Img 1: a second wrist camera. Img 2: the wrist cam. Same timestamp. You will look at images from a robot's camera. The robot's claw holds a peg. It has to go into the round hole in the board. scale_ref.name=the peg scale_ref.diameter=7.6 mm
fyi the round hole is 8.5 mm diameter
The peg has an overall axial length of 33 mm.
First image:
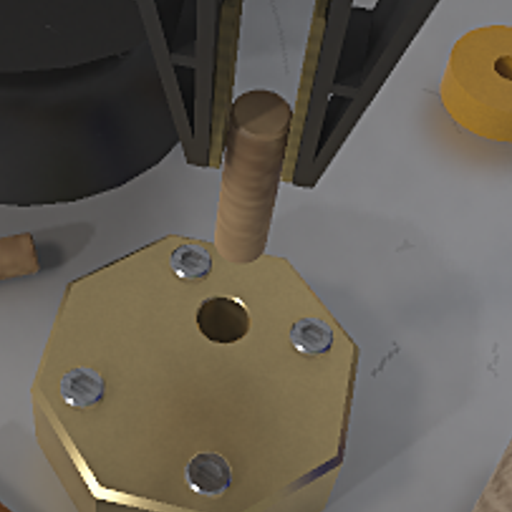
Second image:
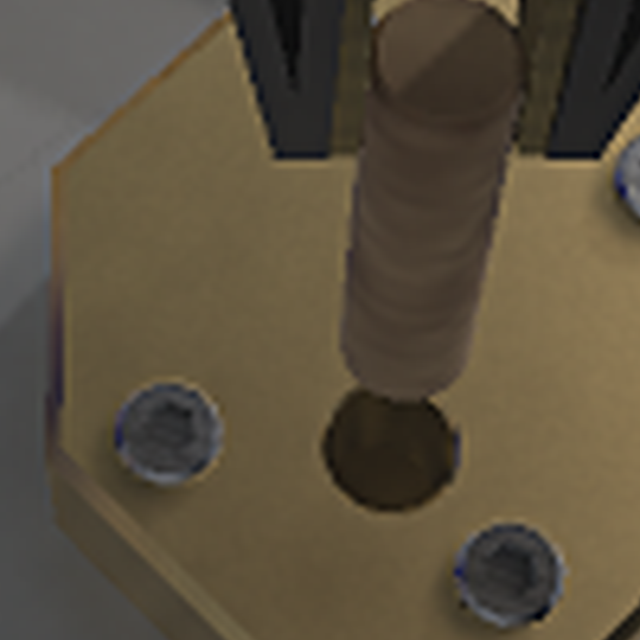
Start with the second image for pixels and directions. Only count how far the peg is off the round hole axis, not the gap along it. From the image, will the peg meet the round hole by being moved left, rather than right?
No

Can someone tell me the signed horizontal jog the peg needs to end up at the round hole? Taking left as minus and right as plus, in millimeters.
+1 mm

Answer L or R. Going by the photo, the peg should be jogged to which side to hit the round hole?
R

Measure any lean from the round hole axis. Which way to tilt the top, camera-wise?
Toward the camera.

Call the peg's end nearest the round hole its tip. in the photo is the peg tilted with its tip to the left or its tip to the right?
right

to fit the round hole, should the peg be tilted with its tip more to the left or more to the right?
left

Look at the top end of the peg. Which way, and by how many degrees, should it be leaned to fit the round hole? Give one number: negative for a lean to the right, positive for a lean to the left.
-2°
